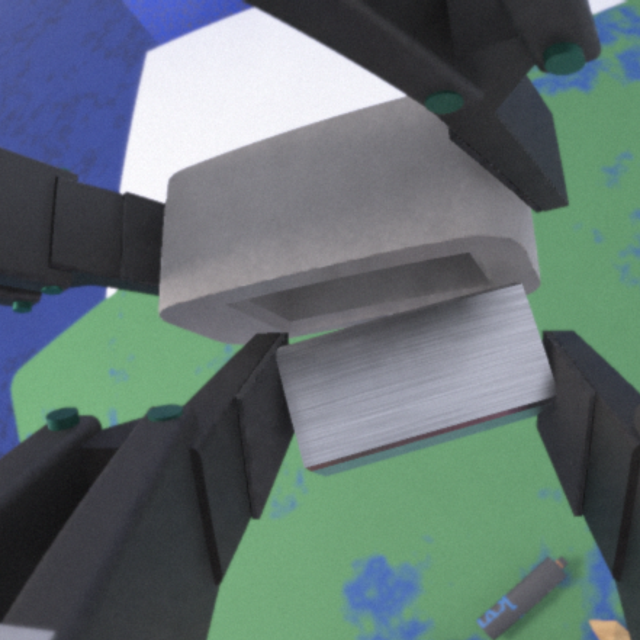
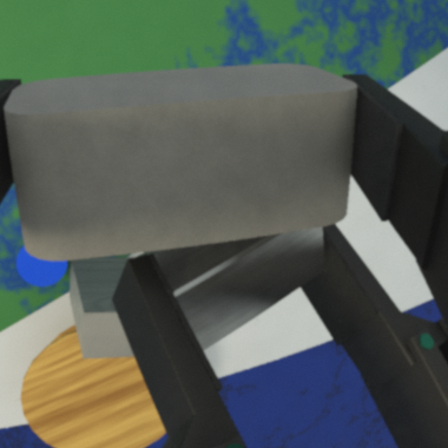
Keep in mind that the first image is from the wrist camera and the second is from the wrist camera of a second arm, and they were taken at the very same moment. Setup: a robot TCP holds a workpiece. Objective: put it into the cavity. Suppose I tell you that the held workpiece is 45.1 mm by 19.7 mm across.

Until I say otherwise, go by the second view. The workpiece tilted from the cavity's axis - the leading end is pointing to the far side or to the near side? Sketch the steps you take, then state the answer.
Leading end at [228, 231]
20 mm back along its center line: [239, 290]
If it were straight, that would be at [227, 297]
The difference has a component of 5.6 px to the far side
At about 2.1 px/mm, that's 5.6 / 2.1 = 2.7 mm
Its rear end leans asin(2.7 / 20) = 8° that way, so its leading end points to the near side
=> Near side
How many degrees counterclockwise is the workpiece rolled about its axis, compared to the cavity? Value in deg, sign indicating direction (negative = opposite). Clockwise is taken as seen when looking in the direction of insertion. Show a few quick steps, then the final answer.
Across its leading end, its midline runs from [154, 272] to [292, 194]
Matched to the cavity, that would run from [144, 257] to [307, 205]
So it's rolled about 19° clockwise
=> -19
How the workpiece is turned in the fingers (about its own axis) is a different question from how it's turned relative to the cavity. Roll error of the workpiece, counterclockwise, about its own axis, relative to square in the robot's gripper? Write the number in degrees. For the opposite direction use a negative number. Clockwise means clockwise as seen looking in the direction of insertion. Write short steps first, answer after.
Across its leading end, its midline runs from [154, 272] to [292, 194]
Square in the fingers, that would run from [154, 272] to [292, 194]
So it's rolled about 0°
=> 0
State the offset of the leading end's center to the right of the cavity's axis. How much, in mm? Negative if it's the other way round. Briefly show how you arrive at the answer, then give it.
Leading end at [228, 231], cavity at [200, 206]
Gap along the axis ≈ 7.4 mm
Pushed straight in, it lands at [228, 204]
Its miss has a component of 27.8 px right
Scale that way ≈ 4.13 px/mm
Offset = 27.8 / 4.13 = 6.7 mm
=> 6.7
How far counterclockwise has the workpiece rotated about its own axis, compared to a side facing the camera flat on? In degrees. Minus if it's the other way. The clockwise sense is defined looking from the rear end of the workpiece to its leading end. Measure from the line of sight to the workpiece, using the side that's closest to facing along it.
-30
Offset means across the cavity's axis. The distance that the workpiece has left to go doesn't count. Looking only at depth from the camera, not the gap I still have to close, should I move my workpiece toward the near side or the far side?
Toward the near side.
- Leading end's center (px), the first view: [399, 327]
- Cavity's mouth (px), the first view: [366, 297]
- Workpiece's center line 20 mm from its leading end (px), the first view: [429, 428]
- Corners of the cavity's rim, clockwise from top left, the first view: [238, 305], [466, 257], [493, 293], [291, 330]
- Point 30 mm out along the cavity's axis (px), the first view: [374, 450]
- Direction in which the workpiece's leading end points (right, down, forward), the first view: [-0.28, -0.96, 0.10]
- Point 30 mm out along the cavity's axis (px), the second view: [202, 306]
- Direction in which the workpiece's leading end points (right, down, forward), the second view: [-0.20, -0.89, -0.42]
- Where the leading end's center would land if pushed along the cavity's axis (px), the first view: [396, 290]
